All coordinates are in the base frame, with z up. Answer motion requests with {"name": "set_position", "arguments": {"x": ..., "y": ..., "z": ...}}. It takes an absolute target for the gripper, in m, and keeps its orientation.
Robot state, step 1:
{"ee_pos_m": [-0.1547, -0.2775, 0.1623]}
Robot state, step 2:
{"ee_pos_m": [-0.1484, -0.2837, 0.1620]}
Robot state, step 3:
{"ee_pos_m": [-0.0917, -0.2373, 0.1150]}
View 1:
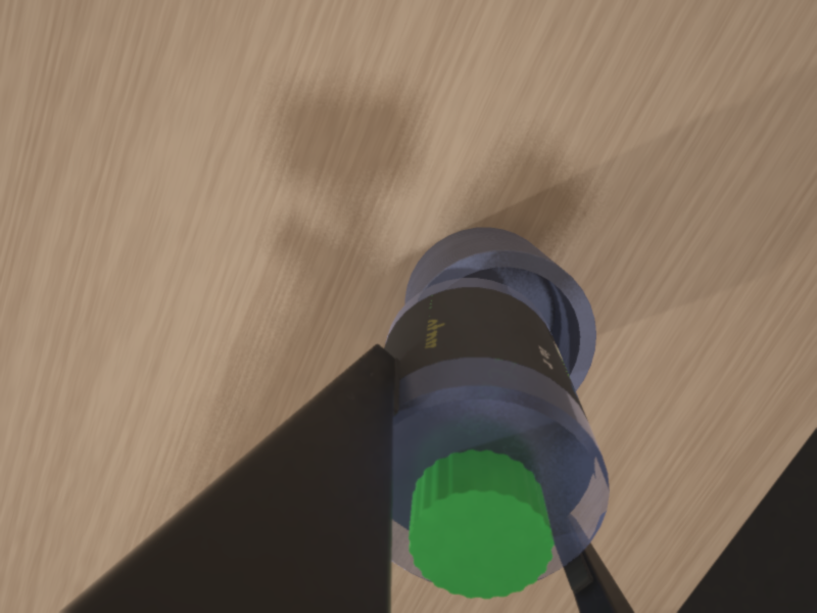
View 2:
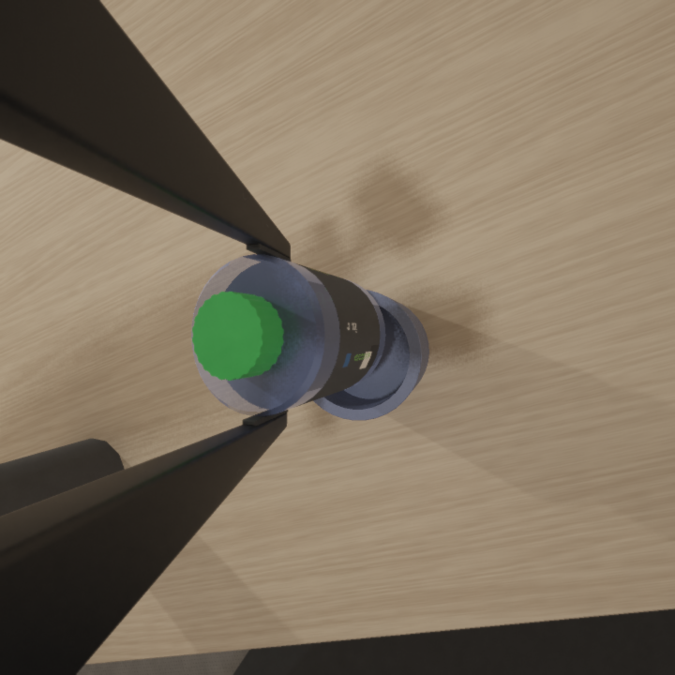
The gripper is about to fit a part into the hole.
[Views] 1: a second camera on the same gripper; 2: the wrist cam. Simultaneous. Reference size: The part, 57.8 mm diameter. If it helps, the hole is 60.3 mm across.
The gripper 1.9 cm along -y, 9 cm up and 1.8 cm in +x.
{"name": "set_position", "arguments": {"x": -0.0737, "y": -0.2563, "z": 0.2050}}
